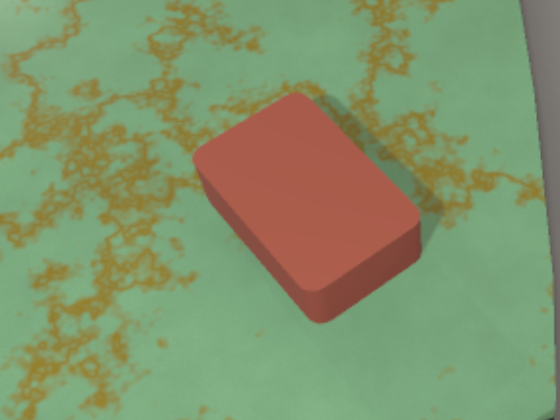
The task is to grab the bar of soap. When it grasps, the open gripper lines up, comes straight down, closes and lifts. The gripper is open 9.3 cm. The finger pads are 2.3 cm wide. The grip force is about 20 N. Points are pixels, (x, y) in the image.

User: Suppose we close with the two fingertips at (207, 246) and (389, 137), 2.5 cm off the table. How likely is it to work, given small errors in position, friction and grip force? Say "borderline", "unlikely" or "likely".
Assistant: borderline
